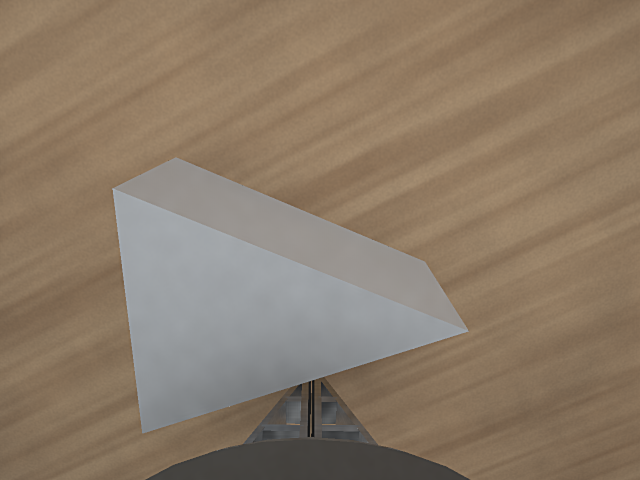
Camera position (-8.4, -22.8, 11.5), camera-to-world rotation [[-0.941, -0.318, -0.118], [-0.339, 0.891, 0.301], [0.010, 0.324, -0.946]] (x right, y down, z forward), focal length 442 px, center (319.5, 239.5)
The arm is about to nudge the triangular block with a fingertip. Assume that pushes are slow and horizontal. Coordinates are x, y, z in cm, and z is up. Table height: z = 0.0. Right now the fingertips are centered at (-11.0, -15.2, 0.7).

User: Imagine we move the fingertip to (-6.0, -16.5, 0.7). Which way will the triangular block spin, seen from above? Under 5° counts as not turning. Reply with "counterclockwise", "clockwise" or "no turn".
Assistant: clockwise

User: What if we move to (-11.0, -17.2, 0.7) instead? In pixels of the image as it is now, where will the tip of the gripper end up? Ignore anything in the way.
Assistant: (335, 324)
